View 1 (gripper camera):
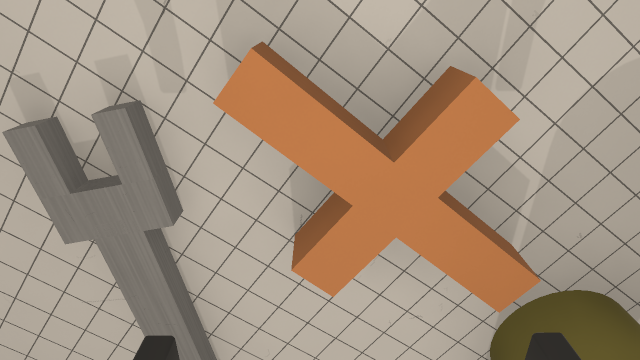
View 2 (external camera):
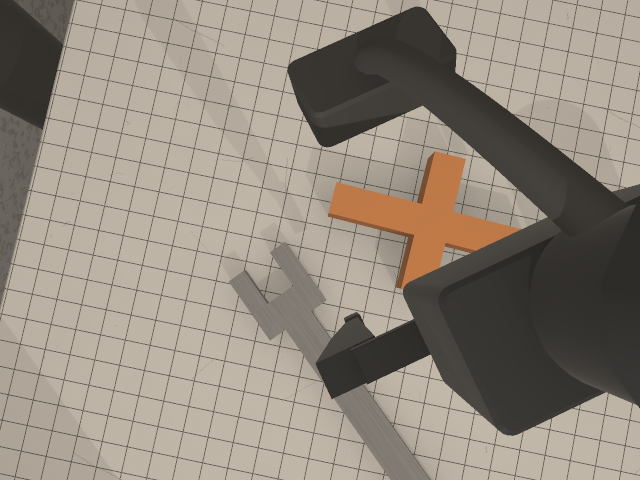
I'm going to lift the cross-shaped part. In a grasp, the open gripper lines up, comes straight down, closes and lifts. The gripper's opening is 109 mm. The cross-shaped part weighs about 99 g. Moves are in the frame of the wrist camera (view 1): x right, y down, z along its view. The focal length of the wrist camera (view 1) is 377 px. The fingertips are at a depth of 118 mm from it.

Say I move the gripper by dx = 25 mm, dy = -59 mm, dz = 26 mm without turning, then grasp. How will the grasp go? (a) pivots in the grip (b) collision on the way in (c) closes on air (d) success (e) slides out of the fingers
d

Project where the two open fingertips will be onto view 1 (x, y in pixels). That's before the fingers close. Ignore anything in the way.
(269, 166) and (555, 164)

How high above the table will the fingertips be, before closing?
9 mm
